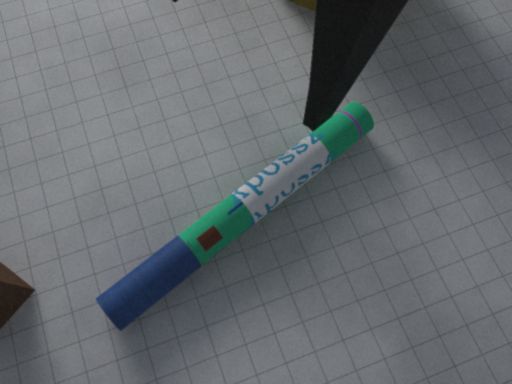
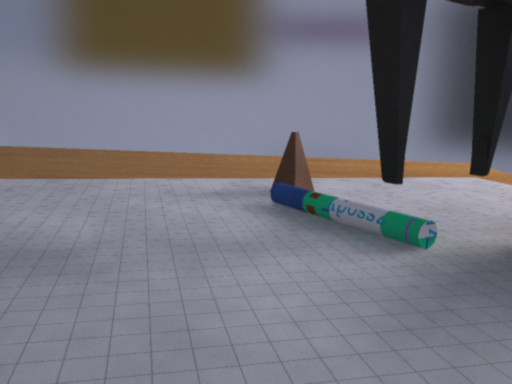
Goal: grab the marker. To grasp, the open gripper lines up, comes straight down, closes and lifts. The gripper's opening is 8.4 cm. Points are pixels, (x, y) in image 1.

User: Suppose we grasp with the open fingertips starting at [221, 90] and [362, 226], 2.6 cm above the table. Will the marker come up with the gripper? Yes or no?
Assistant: No
